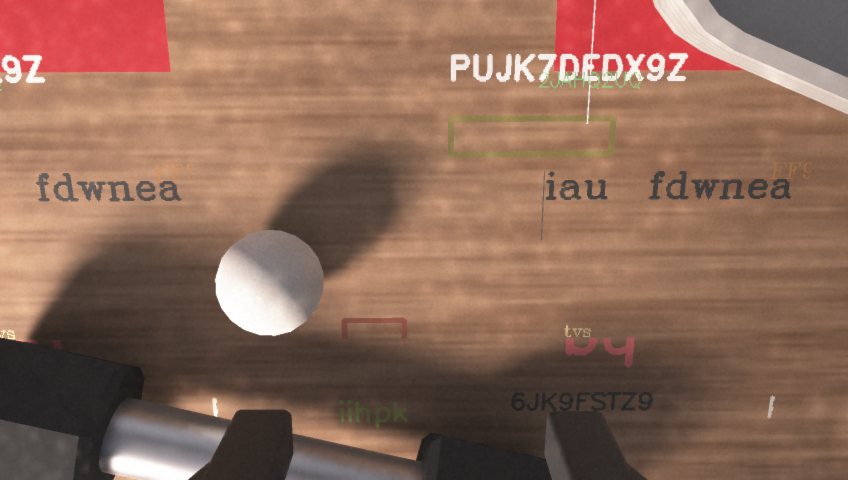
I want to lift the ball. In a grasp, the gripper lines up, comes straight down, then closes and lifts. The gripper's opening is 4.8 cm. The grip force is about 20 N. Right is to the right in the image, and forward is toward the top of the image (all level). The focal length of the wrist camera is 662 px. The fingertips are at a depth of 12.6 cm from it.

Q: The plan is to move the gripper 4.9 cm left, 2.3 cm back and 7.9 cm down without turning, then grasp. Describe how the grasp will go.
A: The fingers miss it, and close on air.

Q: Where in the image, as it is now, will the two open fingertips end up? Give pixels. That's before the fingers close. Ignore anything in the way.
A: (189, 358) and (342, 358)

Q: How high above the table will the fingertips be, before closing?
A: 2.3 cm
